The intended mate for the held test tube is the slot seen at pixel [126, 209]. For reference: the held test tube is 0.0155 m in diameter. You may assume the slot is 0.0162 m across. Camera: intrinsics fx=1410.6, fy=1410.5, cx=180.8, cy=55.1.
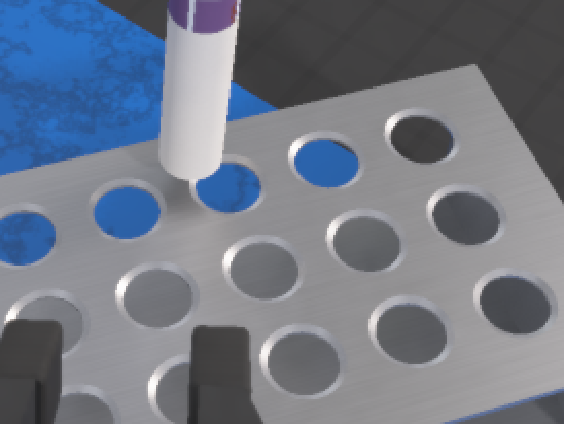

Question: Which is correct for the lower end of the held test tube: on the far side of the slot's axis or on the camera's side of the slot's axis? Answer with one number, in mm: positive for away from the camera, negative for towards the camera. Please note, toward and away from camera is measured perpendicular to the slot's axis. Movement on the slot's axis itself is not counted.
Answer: 10.1
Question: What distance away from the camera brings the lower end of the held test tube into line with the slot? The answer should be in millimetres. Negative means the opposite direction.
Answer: -10.1
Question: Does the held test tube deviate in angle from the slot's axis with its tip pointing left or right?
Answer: Left
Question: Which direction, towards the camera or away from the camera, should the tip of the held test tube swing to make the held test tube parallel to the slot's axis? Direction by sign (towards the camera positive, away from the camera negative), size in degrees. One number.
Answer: 1
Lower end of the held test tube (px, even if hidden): (190, 157)
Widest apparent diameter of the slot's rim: 67 px
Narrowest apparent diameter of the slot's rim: 53 px
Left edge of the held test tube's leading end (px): (161, 157)
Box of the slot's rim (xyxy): [93, 183, 159, 236]
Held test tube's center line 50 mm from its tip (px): (203, 15)
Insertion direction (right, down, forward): [-0.01, 0.69, 0.73]
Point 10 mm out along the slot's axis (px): (125, 183)
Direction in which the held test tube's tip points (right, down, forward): [-0.05, 0.68, 0.74]
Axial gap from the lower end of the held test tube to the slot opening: 7.1 mm
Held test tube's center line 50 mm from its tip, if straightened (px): (192, 12)
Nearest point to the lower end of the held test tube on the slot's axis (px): (126, 191)
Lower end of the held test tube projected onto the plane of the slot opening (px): (189, 175)
